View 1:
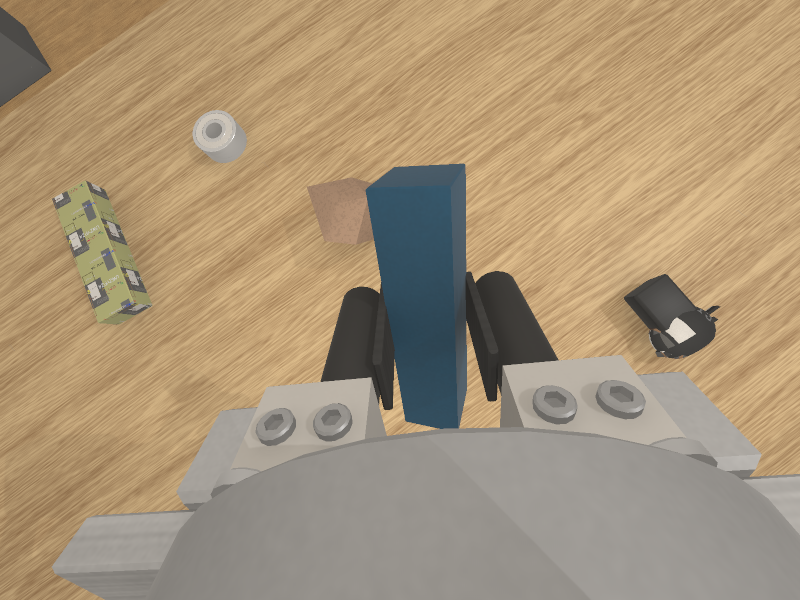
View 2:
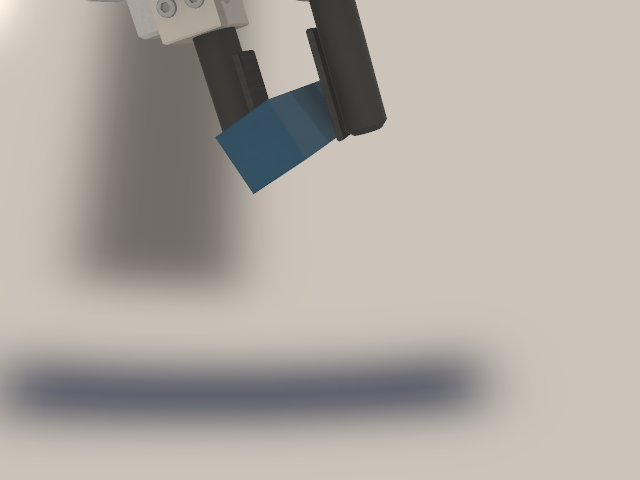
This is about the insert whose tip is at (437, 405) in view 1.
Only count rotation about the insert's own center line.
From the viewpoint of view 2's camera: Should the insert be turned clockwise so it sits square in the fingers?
yes
